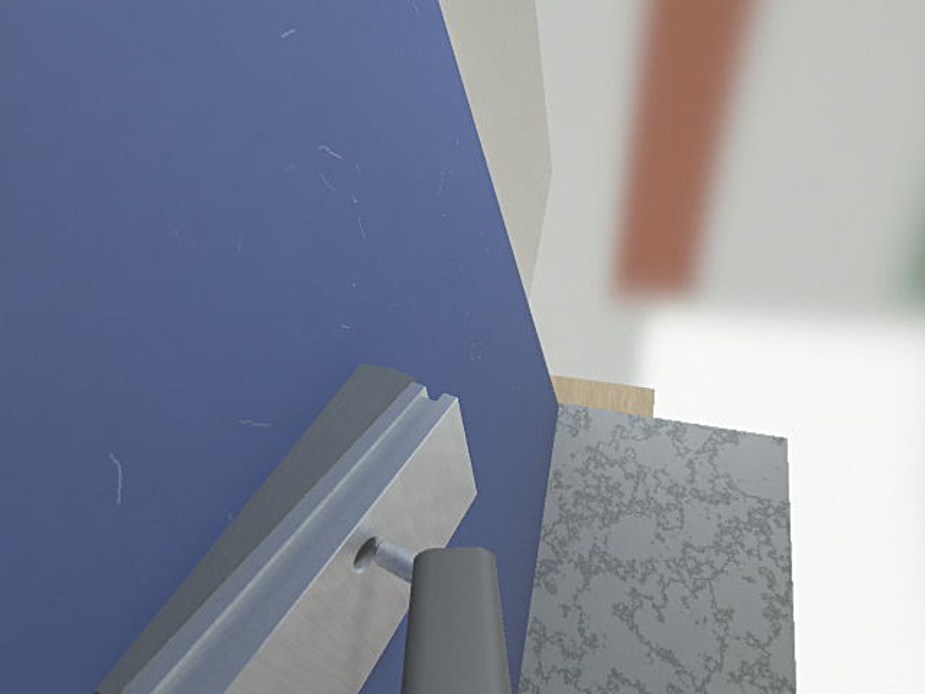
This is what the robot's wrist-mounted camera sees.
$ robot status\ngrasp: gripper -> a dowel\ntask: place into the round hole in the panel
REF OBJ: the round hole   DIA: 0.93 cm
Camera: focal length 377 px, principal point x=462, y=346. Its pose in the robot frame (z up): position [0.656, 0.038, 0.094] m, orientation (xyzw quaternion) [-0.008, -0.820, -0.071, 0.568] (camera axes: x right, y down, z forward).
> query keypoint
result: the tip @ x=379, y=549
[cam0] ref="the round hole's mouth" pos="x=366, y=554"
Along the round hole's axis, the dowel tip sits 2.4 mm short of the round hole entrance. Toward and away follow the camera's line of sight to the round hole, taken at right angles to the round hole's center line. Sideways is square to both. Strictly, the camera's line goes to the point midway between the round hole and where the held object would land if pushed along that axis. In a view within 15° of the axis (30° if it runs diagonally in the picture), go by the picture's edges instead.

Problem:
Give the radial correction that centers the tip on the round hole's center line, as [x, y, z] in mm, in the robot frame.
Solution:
[2.6, 1.5, -0.6]
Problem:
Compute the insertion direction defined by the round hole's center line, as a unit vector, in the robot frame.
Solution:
[-0.17, -0.11, -0.98]
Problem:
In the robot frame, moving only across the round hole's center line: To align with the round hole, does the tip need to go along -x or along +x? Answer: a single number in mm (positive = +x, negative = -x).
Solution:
3
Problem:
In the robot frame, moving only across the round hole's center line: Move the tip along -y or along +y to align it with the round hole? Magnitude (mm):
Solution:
1 mm +y
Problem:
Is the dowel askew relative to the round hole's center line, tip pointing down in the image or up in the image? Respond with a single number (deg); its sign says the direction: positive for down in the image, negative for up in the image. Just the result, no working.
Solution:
4
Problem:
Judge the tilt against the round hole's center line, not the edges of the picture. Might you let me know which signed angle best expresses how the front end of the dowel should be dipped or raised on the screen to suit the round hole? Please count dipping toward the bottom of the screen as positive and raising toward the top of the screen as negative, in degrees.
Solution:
-4°
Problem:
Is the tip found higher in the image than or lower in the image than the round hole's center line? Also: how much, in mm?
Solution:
3 mm higher
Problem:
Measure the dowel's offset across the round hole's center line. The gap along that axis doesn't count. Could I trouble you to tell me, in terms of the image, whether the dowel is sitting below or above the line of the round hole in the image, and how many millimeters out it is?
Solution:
Above, 3 mm
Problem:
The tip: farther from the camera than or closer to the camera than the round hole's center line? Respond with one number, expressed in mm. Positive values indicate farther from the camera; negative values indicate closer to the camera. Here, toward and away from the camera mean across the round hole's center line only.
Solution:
1
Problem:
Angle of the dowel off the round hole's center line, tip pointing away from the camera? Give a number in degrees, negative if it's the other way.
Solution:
-2
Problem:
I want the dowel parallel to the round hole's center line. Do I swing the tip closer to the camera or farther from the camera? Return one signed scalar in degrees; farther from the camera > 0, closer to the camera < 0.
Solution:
2
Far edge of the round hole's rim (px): x=372, y=558
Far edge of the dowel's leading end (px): x=382, y=551
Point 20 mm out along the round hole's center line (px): x=420, y=591
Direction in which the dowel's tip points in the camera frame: [-0.88, -0.20, 0.43]
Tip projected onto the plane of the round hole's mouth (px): x=373, y=545
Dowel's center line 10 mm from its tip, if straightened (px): x=405, y=566
